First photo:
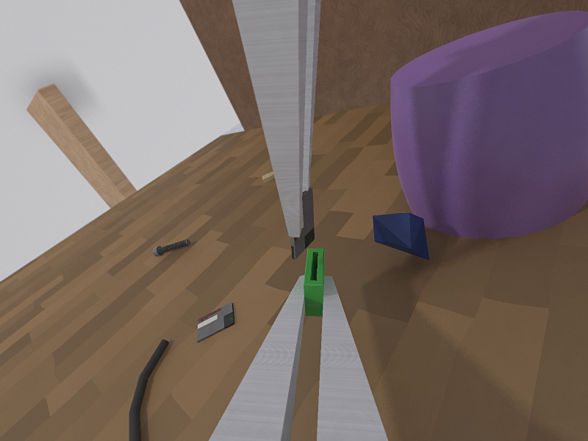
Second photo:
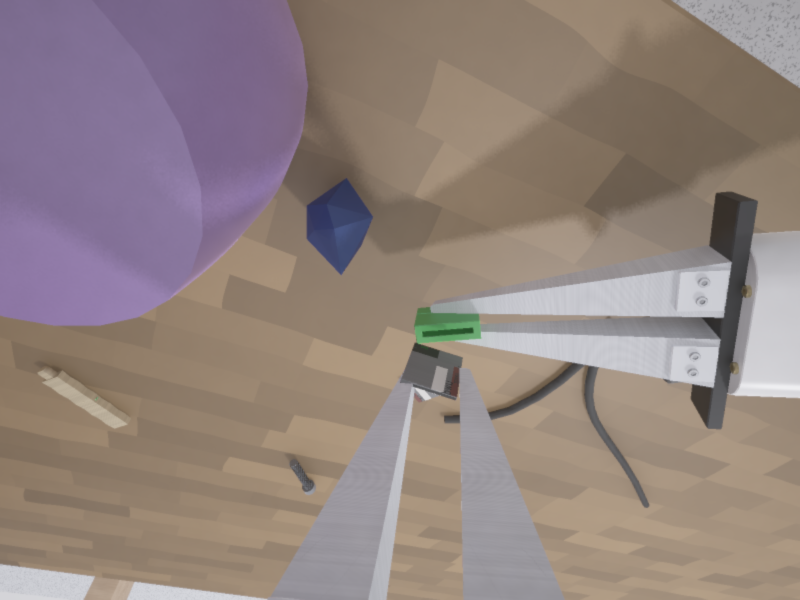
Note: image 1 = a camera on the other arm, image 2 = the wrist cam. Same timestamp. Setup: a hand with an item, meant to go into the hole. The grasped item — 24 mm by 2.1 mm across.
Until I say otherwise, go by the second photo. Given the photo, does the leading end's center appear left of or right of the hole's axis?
Left

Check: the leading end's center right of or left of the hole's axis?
Left

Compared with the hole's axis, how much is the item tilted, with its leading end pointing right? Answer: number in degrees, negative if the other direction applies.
5

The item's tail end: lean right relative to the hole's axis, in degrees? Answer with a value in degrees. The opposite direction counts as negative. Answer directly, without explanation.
-5

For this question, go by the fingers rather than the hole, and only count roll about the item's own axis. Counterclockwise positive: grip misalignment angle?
-17°

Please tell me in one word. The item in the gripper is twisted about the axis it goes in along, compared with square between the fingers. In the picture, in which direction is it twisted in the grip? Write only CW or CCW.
CW

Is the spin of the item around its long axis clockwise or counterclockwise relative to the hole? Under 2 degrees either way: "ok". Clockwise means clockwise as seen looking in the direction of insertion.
Clockwise

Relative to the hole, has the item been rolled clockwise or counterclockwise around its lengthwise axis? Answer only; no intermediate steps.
Clockwise

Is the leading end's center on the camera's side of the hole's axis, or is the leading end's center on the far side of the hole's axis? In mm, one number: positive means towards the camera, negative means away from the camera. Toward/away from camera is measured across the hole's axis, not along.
-7

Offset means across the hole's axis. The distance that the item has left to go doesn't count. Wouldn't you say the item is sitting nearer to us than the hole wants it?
No
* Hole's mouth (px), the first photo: (314, 264)
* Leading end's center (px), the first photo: (303, 248)
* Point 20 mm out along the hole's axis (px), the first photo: (313, 234)
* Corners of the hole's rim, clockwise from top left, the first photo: (313, 251), (318, 251), (316, 280), (310, 280)
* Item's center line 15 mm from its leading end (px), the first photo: (302, 224)
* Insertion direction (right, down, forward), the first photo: [0.07, 0.86, 0.50]
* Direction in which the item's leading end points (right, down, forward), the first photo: [0.06, 0.90, 0.42]
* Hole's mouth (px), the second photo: (447, 332)
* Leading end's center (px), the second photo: (438, 351)
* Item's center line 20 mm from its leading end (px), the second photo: (432, 374)
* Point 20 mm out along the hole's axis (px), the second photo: (446, 352)
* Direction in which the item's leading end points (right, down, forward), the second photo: [0.21, -0.38, 0.90]
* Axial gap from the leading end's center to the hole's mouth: 7 mm
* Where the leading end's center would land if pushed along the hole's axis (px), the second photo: (438, 344)
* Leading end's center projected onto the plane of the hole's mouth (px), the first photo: (304, 259)
